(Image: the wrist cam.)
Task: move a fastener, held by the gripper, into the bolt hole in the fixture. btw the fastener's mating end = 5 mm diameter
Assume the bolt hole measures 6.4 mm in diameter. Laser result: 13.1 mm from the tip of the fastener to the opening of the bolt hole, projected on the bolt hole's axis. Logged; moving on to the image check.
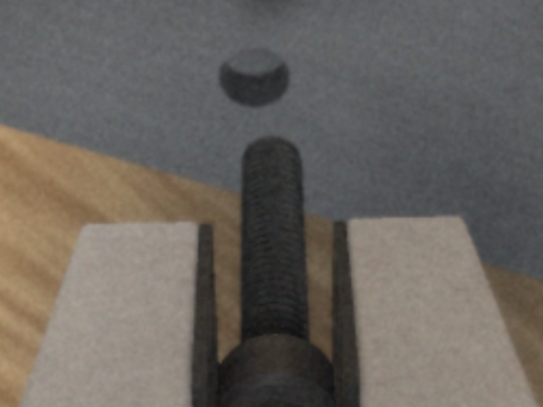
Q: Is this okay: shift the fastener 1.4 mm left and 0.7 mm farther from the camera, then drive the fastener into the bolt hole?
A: Yes. It's already straight, so go ahead.
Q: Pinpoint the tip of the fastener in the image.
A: (271, 158)
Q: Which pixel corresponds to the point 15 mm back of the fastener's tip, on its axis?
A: (273, 284)
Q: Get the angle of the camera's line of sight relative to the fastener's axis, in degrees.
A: 36.7
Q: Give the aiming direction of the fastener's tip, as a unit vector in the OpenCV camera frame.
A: [-0.02, -0.50, 0.87]
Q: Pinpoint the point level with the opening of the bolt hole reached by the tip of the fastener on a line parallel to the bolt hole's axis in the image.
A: (269, 71)
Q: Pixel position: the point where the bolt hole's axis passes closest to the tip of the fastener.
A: (254, 166)
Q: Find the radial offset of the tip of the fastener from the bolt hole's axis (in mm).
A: 1.5
